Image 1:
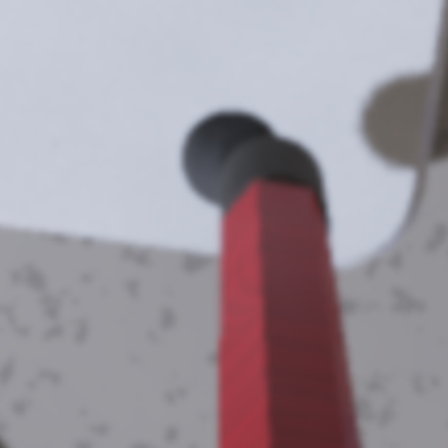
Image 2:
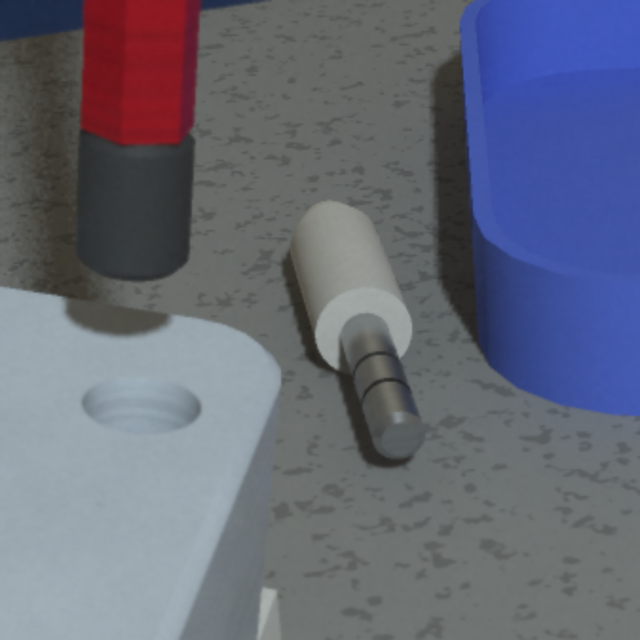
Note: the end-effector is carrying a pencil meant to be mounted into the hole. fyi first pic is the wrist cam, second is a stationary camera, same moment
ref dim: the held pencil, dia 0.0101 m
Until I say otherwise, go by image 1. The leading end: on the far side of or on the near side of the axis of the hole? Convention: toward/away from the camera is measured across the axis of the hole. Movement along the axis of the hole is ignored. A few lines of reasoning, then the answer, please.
Image 1: leading end at (271, 182), hole at (232, 159)
Image 2: leading end at (132, 264), hole at (141, 404)
Let g be the gap along the axis, d the offset away from image 1's camera, and s the offset to the right in image 1
s ≈ 4.1 mm
In image 1 it looks 1.6 mm out along the axis: 0.33 g + 0.94 d - 0.03 s = 1.6
In image 2 it looks 12.6 mm out along the axis: 0.87 g - 0.09 d + 0.48 s = 12.6
Solving: g = 12.0 mm, d = -2.4 mm
Answer: Near side

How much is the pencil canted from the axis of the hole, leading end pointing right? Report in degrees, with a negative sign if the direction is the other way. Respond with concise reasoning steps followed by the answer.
Leading end at (271, 182)
50 mm back along its center line: (288, 417)
If it were straight, that would be at (250, 428)
The difference has a component of 36.5 px right
At about 14.21 px/mm, that's 36.5 / 14.21 = 2.6 mm
Its rear end leans asin(2.6 / 50) = 3° that way, so its leading end points left
Answer: -3

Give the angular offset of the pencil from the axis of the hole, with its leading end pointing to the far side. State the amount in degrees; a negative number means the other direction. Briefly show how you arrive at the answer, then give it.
Leading end at (271, 182)
50 mm back along its center line: (288, 417)
If it were straight, that would be at (250, 428)
The difference has a component of 14.7 px to the near side
At about 13.15 px/mm, that's 14.7 / 13.15 = 1.1 mm
Its rear end leans asin(1.1 / 50) = 1° that way, so its leading end points to the far side
Answer: 1
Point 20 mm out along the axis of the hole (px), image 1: (221, 232)
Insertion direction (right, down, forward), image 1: [0.01, -0.23, 0.97]
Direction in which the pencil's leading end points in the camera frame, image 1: [-0.04, -0.22, 0.98]
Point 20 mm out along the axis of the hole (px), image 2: (153, 204)
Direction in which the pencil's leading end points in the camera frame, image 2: [-0.13, 0.89, 0.44]
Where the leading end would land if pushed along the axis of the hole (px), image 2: (125, 380)
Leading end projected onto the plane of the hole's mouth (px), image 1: (275, 142)

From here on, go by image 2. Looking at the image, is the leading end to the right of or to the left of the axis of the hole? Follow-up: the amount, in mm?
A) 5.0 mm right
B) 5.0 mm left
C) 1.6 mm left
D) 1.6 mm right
C

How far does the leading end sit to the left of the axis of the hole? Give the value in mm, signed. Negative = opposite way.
1.6

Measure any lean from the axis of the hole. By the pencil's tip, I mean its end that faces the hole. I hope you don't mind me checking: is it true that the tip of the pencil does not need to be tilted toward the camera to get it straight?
Yes

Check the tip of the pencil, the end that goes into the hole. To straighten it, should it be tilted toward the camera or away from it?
Away from it
